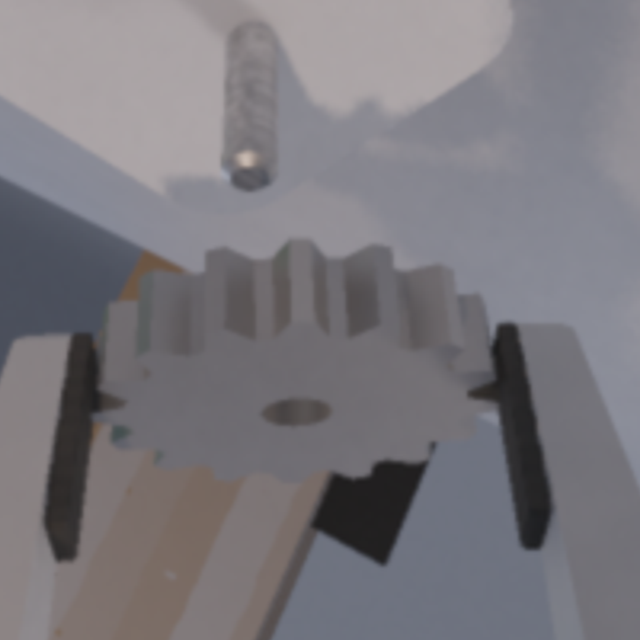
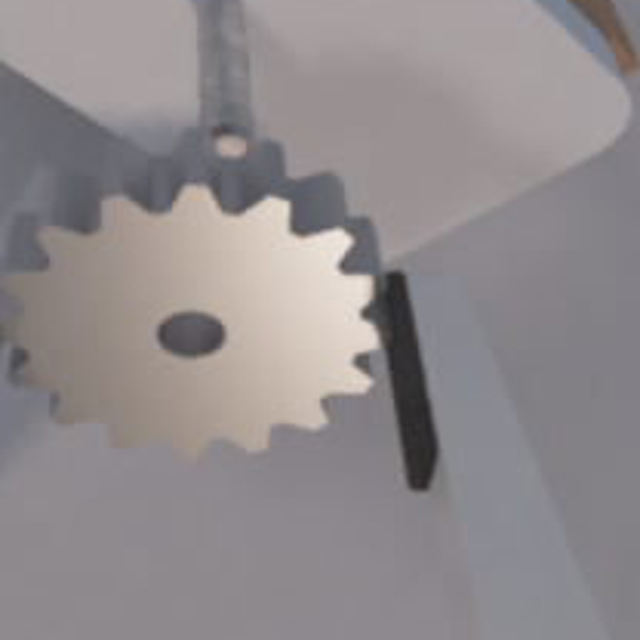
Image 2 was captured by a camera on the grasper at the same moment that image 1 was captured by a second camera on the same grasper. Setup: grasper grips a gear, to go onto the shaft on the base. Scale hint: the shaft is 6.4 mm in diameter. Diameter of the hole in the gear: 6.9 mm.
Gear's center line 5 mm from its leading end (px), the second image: (191, 312)
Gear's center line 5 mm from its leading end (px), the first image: (295, 385)
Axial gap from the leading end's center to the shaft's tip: 18 mm
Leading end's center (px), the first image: (294, 336)
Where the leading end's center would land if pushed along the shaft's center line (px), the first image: (291, 193)
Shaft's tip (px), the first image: (249, 179)
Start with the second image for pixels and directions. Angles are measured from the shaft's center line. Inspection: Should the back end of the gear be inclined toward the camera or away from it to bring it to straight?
The back end should be inclined 8° away from the camera.
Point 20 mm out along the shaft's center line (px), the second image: (236, 300)
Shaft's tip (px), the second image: (228, 148)
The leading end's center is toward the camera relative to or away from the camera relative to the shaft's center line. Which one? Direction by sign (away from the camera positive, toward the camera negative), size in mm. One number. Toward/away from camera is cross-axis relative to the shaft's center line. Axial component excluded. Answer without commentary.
-3
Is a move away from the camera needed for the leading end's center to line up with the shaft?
Yes
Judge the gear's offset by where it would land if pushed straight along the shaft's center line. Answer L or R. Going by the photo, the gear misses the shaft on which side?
L
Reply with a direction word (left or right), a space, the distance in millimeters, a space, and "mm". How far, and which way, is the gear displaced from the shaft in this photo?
left 5 mm
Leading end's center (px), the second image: (191, 273)
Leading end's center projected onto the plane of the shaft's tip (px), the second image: (188, 134)
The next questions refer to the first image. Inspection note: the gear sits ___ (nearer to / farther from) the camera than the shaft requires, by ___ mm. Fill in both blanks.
Farther from, 2 mm
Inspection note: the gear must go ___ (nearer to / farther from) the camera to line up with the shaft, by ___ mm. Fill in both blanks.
Nearer to, 2 mm
